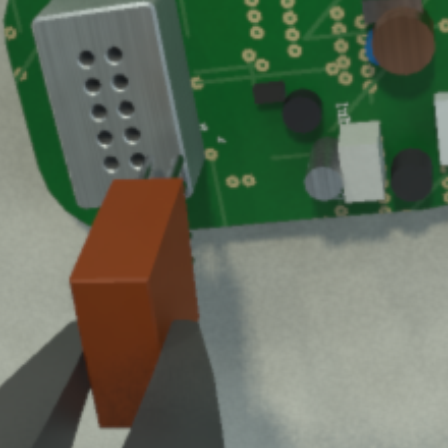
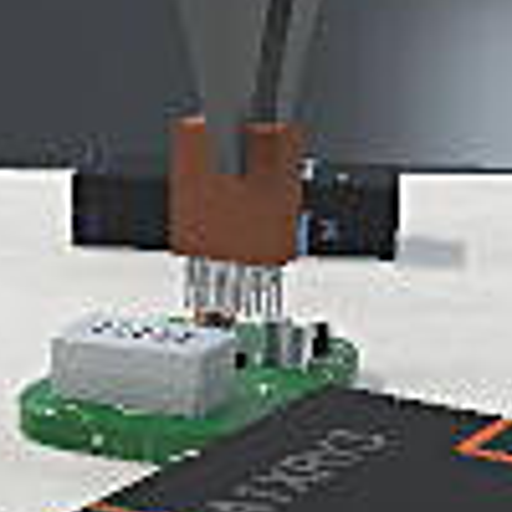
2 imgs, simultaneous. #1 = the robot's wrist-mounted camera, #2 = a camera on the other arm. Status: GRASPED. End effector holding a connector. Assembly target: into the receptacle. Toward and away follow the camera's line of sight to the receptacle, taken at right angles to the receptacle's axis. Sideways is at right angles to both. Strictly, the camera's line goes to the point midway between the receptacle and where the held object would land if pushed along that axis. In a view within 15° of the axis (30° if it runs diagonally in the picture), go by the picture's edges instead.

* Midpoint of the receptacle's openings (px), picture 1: (112, 111)
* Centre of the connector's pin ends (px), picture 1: (170, 211)
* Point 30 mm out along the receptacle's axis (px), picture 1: (39, 237)
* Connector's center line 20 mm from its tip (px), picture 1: (140, 302)
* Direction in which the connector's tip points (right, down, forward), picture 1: [-0.03, -0.57, 0.82]
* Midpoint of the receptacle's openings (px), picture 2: (144, 332)
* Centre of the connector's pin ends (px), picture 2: (232, 313)
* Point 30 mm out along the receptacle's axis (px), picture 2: (147, 144)
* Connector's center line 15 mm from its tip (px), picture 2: (235, 220)
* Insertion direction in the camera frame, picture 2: [-0.03, 0.97, 0.23]
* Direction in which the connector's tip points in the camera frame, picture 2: [-0.04, 0.98, 0.20]
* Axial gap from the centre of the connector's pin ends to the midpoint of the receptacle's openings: 3.4 mm
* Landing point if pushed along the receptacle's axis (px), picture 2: (231, 334)
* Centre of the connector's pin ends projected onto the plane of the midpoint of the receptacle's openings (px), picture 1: (175, 198)
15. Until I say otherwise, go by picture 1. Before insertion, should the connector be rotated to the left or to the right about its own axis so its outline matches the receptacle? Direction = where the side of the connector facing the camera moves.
Left
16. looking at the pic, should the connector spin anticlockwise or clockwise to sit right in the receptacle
anticlockwise
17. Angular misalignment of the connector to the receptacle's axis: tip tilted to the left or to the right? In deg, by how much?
1° left
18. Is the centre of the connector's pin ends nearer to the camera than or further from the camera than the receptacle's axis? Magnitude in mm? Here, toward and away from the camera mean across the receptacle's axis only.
7.1 mm further
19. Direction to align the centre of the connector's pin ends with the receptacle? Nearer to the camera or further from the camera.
Nearer
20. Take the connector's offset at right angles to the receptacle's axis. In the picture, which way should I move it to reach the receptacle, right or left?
left
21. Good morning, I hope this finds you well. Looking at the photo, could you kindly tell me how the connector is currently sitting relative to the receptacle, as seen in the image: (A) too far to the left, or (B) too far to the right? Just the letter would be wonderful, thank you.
B
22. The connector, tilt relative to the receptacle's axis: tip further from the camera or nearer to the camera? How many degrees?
1° further
